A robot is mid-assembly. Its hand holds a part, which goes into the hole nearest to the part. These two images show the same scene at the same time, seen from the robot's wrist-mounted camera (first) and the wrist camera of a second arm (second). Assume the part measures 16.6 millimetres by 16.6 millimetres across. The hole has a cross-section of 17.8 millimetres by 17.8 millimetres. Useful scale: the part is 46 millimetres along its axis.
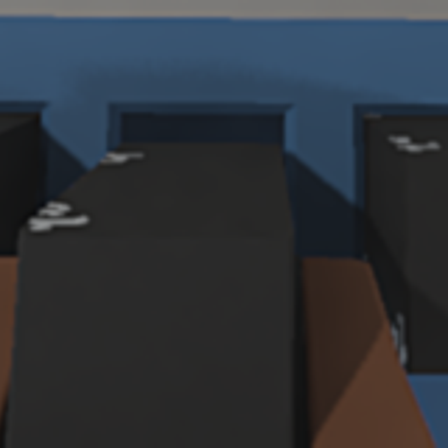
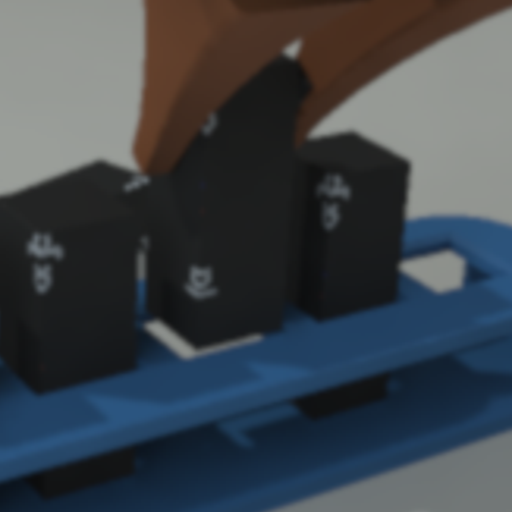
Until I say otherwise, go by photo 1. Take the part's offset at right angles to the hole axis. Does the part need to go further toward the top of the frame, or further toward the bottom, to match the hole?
Further toward the top
